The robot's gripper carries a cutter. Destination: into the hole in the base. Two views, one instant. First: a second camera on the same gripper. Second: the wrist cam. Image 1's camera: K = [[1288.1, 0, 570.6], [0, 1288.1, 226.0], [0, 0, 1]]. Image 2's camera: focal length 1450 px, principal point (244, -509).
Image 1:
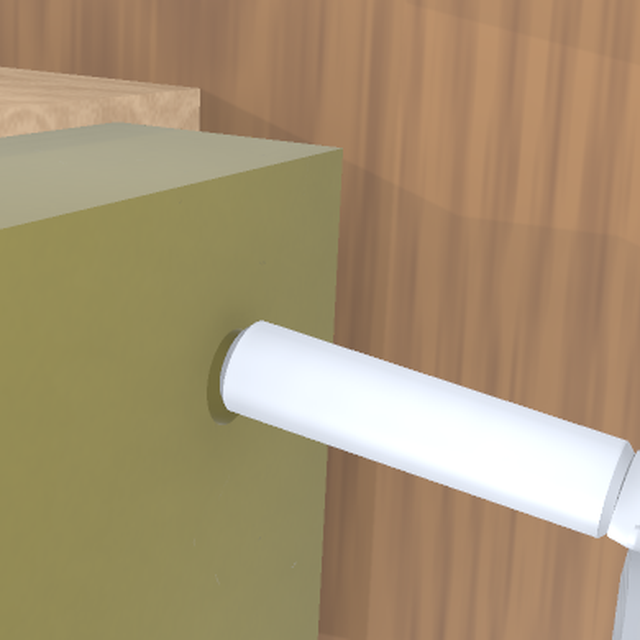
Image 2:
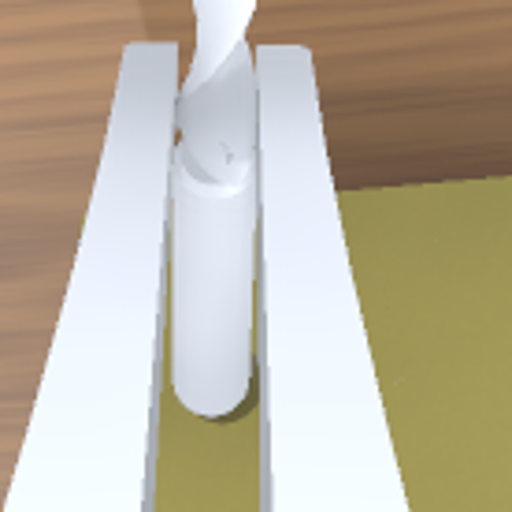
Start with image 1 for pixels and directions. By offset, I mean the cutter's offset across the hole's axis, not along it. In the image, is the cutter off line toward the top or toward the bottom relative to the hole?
Toward the top

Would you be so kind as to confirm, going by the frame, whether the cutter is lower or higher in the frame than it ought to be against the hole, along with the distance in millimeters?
Higher, 1.1 mm

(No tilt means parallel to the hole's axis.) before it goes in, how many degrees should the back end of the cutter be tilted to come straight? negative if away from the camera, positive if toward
+3°

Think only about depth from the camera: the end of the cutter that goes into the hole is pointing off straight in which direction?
Toward the camera

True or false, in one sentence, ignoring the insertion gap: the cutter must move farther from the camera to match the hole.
True, it must move farther from the camera.

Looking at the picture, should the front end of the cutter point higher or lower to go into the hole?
lower
